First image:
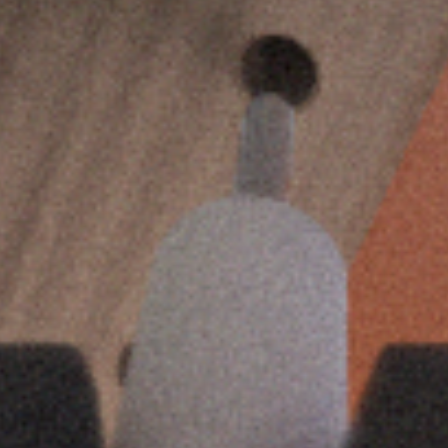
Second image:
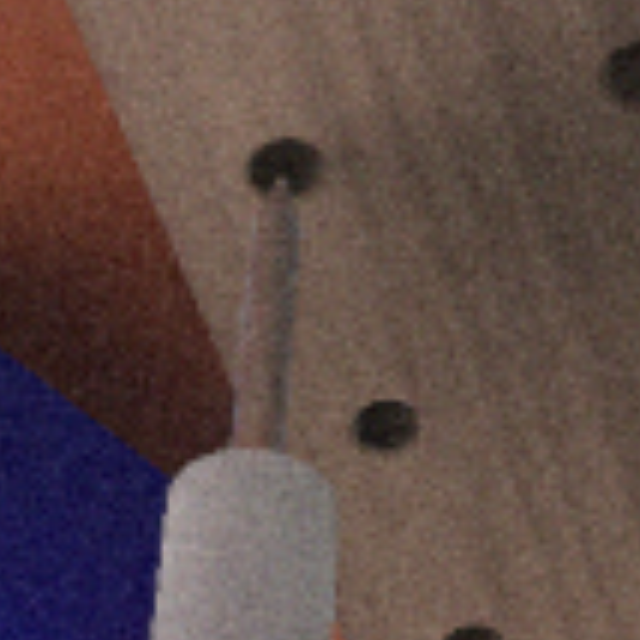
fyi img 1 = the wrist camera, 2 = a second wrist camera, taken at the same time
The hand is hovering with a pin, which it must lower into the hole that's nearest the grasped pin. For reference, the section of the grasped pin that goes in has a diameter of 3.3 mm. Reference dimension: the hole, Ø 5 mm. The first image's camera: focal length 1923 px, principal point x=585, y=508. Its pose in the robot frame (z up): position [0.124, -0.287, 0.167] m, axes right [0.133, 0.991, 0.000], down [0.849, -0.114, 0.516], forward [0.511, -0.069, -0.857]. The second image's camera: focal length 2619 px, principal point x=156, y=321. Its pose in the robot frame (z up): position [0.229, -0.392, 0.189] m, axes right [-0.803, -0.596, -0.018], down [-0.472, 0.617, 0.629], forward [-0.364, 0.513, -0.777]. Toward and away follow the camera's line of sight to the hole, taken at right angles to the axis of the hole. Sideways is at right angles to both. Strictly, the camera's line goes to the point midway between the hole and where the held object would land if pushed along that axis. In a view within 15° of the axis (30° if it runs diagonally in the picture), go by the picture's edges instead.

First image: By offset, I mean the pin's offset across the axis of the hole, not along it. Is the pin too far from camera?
Yes
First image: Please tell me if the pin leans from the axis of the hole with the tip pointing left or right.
Left
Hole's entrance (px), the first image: x=276, y=74
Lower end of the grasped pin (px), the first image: x=272, y=94
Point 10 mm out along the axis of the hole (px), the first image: x=254, y=127
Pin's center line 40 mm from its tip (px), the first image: x=239, y=375
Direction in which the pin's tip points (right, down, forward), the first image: [-0.10, -0.51, 0.85]
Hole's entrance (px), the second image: x=286, y=172
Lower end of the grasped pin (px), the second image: x=280, y=180
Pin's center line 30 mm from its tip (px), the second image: x=253, y=508
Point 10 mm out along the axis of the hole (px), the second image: x=289, y=262
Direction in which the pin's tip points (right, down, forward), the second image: [0.09, -0.68, 0.73]
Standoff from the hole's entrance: 0.2 cm
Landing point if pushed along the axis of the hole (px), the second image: x=279, y=164
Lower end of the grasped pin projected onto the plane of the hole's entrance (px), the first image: x=275, y=86
